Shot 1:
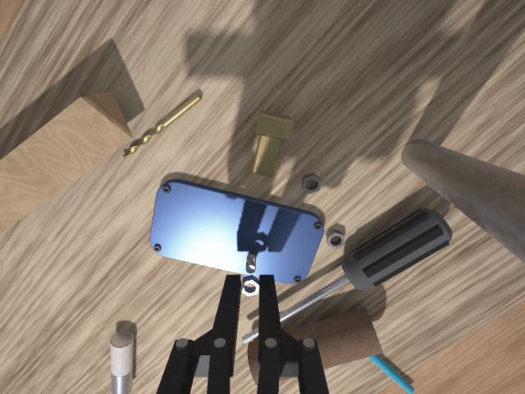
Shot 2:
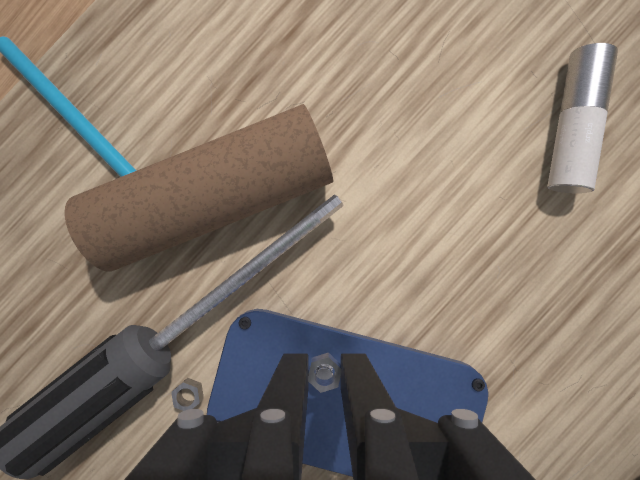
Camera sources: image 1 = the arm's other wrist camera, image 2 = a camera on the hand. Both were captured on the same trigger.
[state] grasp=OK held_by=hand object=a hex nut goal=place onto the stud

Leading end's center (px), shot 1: [250, 282]
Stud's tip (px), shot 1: [250, 269]
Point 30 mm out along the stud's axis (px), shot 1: [248, 306]
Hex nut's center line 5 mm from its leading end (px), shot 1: [250, 288]
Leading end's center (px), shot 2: [324, 369]
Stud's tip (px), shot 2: [324, 376]
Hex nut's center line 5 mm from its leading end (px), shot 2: [324, 374]
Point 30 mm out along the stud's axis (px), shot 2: [326, 419]
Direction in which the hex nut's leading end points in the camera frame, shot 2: [0.00, 0.00, 1.00]
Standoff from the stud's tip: 5.8 mm
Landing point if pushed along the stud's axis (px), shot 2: [324, 363]
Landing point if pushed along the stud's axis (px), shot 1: [250, 275]
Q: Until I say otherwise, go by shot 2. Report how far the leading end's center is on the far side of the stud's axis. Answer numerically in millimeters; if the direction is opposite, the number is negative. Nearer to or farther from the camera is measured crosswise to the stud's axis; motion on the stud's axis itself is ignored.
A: -4.4
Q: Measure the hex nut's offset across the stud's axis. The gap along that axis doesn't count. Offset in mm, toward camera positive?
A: 4.4 mm
